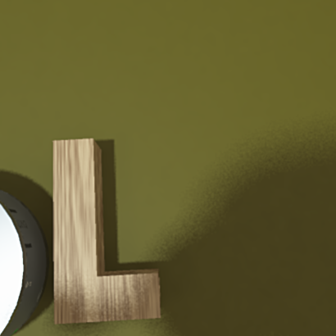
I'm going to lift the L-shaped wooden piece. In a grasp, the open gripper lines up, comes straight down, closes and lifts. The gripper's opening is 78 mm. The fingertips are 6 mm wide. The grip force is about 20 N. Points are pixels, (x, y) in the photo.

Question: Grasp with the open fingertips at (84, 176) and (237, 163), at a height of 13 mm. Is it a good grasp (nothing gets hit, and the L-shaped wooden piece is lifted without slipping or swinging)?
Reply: No
